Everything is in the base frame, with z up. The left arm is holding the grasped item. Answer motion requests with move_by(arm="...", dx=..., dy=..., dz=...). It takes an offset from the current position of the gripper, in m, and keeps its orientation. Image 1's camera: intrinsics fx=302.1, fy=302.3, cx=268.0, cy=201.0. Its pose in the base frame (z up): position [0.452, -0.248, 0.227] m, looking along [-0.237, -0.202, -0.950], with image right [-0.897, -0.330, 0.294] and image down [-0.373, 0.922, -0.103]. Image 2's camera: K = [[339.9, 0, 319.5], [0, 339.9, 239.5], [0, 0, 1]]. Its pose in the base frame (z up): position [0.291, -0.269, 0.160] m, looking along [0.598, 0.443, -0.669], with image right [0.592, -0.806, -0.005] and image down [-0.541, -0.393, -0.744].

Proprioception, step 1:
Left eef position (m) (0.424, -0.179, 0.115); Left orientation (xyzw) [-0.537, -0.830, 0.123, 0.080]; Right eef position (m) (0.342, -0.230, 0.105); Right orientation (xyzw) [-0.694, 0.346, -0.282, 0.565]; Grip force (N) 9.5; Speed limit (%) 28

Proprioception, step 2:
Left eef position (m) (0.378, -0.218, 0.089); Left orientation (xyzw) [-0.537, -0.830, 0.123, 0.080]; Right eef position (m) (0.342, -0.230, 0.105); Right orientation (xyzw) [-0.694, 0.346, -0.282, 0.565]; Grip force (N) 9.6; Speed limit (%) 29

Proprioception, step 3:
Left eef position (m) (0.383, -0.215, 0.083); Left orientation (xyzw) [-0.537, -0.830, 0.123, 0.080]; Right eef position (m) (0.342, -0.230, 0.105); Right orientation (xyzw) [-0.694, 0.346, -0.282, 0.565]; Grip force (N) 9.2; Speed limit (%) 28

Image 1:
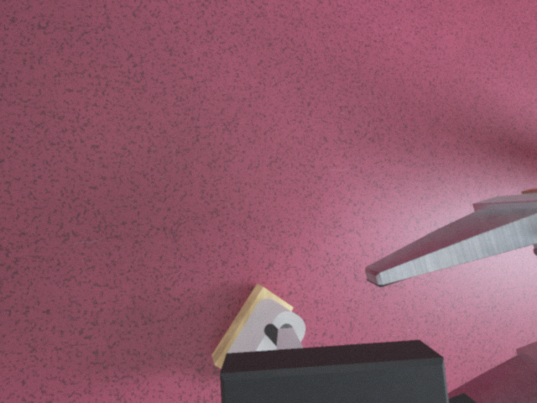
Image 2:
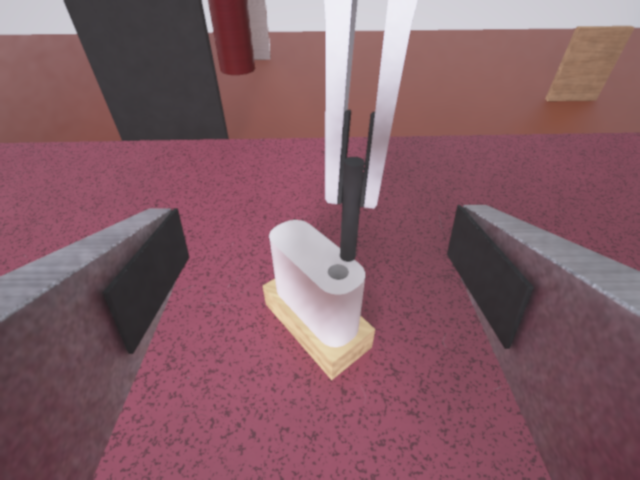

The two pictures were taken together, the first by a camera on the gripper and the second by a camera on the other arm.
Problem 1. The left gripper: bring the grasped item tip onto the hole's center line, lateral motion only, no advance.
move_by(arm="left", dx=-0.010, dy=-0.002, dz=0.000)
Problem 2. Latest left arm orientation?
[-0.537, -0.830, 0.123, 0.080]
